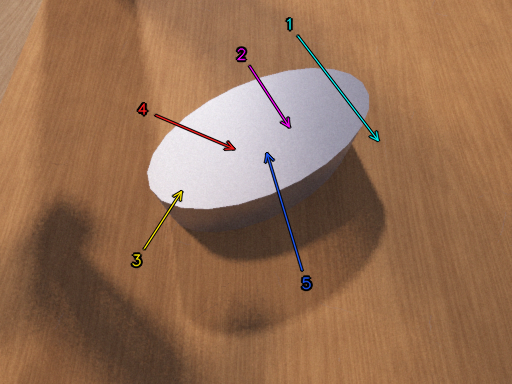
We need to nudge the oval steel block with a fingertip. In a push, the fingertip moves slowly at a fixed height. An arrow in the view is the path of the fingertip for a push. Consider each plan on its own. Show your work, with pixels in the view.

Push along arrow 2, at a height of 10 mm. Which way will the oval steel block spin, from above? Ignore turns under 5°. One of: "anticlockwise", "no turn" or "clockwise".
Center of mass: [263, 150]
Path: [249, 66] to [289, 126]
Looking along the push, its line passes 26 mm left of the center of mass.
Pushing on the left turns it clockwise.
Answer: clockwise

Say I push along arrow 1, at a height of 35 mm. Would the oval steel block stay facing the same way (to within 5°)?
Center of mass: [263, 150]
Path: [297, 36] to [378, 140]
Looking along the push, its line passes 53 mm left of the center of mass.
Pushing on the left turns it clockwise.
Answer: No.
